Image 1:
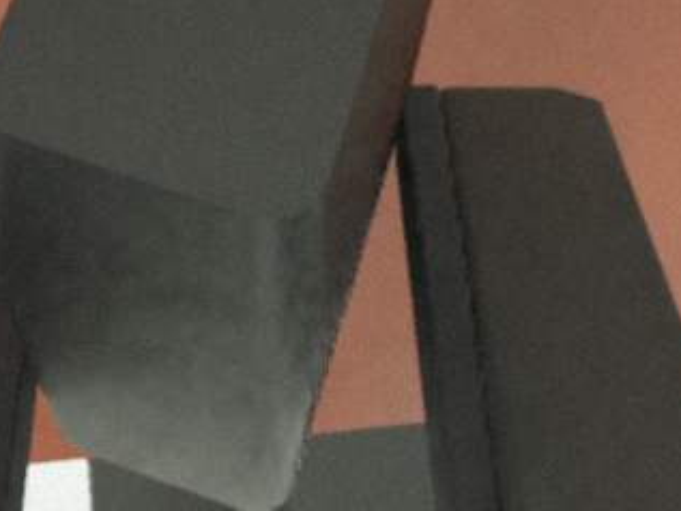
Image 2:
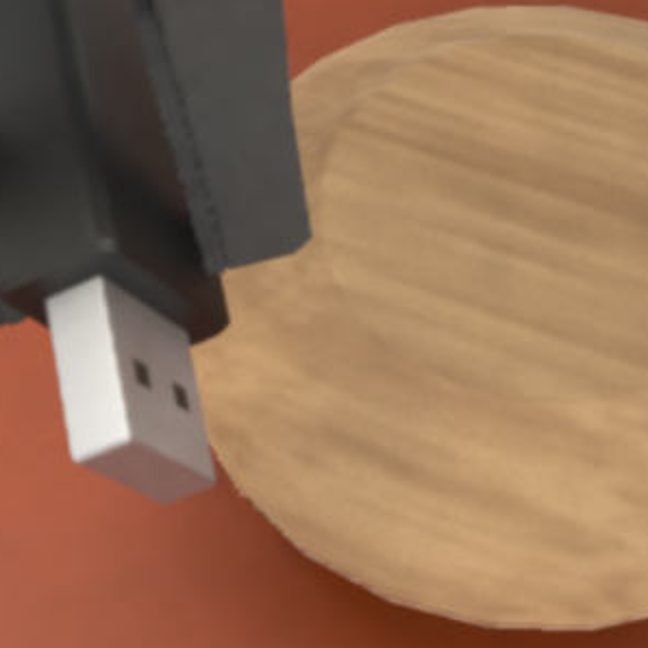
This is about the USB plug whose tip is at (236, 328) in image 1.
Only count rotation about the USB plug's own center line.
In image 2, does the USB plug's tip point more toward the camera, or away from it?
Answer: toward
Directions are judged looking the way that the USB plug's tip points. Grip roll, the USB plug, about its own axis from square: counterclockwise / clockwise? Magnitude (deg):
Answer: 19 deg clockwise
